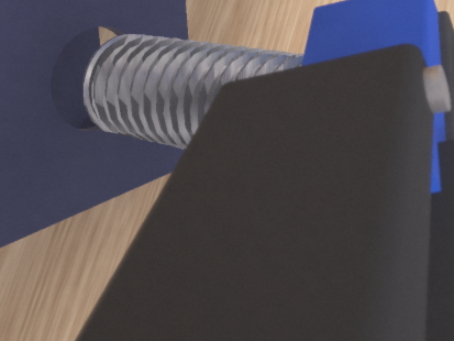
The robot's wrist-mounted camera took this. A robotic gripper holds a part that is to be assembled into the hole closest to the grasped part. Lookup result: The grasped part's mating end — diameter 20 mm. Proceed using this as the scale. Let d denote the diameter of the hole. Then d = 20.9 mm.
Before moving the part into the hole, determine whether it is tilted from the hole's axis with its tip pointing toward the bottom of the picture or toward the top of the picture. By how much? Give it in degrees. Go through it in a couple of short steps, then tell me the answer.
Tip at [124, 82]
20 mm back along its center line: [200, 96]
If it were straight, that would be at [200, 95]
The difference has a component of 0.2 px toward the bottom of the picture
At about 5.6 px/mm, that's 0.2 / 5.6 = 0.0 mm
Its tail end leans asin(0.0 / 20) = 0° that way
So: 0°
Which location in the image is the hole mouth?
[100, 79]
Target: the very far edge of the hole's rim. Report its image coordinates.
[141, 86]
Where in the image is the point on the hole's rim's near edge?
[52, 70]
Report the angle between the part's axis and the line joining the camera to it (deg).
40
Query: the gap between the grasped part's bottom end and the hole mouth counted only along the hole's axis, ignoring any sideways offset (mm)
7.3
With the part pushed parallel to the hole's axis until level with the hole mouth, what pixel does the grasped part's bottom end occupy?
[99, 78]
